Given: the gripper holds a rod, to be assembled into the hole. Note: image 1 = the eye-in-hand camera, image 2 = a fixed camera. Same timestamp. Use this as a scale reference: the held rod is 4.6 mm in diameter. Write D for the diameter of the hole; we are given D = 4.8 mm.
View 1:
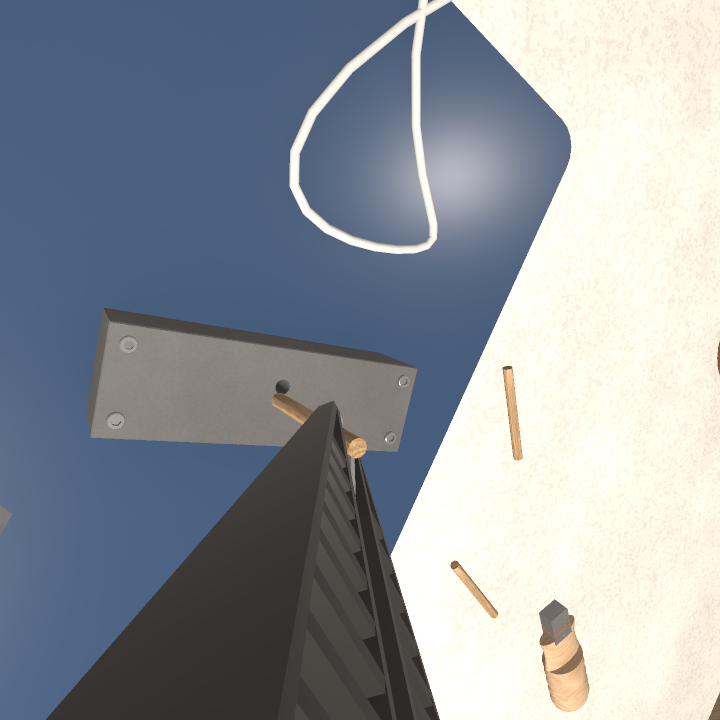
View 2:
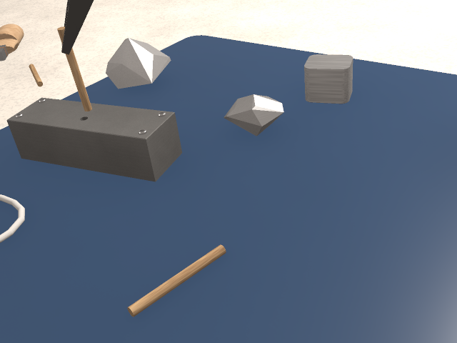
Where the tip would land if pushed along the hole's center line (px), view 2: [90, 116]
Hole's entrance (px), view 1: [282, 386]
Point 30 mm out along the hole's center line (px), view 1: [322, 415]
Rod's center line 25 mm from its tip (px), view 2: [75, 71]
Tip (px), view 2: [88, 109]
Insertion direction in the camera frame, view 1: [-0.48, -0.21, 0.85]
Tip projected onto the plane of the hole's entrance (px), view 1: [273, 396]
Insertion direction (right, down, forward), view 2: [0.11, 0.83, 0.54]
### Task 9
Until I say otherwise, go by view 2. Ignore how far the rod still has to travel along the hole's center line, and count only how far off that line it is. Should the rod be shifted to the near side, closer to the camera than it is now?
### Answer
Yes
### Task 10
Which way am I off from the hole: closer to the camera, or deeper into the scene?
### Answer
Deeper into the scene.
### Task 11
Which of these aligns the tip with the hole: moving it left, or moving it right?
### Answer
Left
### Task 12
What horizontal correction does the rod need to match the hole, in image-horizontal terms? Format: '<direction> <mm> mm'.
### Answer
left 3.9 mm
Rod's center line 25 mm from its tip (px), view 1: [311, 419]
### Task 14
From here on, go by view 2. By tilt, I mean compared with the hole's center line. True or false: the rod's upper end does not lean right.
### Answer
true
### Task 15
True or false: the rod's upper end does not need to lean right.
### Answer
false
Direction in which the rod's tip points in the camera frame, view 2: [0.12, 0.79, 0.60]
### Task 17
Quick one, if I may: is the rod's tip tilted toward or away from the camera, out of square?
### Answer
Away
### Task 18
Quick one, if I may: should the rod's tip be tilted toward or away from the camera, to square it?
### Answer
Toward
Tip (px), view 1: [278, 400]
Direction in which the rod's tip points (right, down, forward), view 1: [-0.48, -0.14, 0.86]
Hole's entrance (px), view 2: [83, 118]
